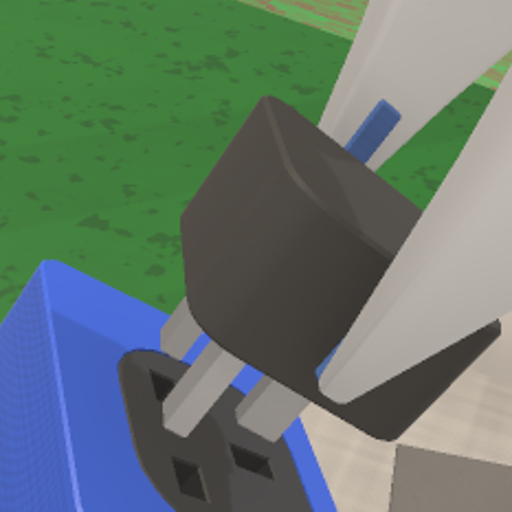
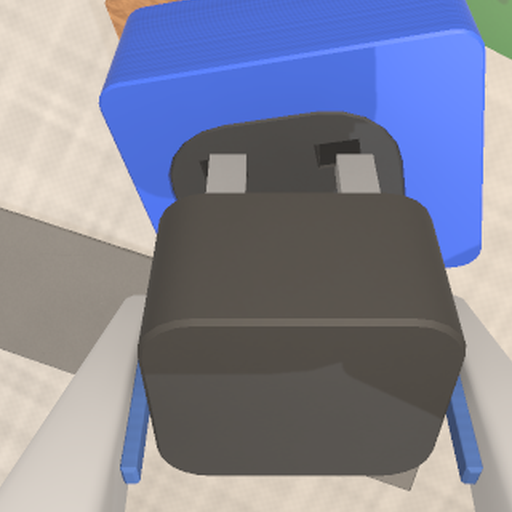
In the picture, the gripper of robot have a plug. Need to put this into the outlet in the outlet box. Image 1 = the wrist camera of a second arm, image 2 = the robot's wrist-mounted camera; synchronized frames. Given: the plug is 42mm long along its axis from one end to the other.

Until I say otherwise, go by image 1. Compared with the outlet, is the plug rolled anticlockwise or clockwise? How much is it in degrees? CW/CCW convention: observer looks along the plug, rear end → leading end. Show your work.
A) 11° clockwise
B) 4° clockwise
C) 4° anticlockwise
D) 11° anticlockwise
Across its leading end, its midline runs from (160, 377) to (271, 437)
Matched to the outlet, that would run from (161, 385) to (269, 429)
So it's rolled about 11° clockwise
So: A
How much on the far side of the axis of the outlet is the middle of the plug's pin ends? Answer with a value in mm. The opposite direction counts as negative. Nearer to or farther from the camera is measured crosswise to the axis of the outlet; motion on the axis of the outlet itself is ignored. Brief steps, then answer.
Image 1: leading end at (217, 408), outlet at (221, 449)
Image 2: leading end at (289, 200), outlet at (289, 197)
Let g be the gap along the axis, d the offset away from image 1's camera, and s the offset to the right in image 1
s ≈ -5.2 mm
In image 1 it looks 4.7 mm out along the axis: 0.88 g + 0.48 d + 0.01 s = 4.7
In image 2 it looks 0.1 mm across the axis (right is positive): 0.88 d - 0.47 s = 0.1
Solving: g = 6.9 mm, d = -2.7 mm
So: -2.7
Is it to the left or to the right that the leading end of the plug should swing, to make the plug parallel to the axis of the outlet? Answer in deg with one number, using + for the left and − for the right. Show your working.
Leading end at (217, 408)
30 mm back along its center line: (330, 271)
If it were straight, that would be at (334, 275)
The difference has a component of 5.6 px to the left
At about 6.63 px/mm, that's 5.6 / 6.63 = 0.8 mm
Its rear end leans asin(0.8 / 30) = 2° that way, so its leading end points to the right
So: 2
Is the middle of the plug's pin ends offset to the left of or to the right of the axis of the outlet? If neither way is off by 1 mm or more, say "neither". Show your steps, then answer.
Leading end at (217, 408), outlet at (221, 449)
Gap along the axis ≈ 6.8 mm
Pushed straight in, it lands at (194, 435)
Its miss has a component of 29.8 px to the left
Scale that way ≈ 5.74 px/mm
Offset = 29.8 / 5.74 = 5.2 mm
So: left
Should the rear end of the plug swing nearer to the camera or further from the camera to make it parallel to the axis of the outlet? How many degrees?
1° nearer
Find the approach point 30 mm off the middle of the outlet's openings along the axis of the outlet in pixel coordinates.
(333, 327)
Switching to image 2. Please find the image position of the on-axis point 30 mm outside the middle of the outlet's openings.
(290, 324)
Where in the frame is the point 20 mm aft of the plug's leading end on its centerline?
(293, 285)
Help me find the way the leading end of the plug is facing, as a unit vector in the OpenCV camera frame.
[0.00, -0.65, 0.76]
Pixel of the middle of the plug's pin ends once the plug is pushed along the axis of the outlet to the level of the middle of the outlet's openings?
(289, 175)
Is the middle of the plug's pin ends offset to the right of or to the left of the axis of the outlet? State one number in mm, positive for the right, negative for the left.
0.1
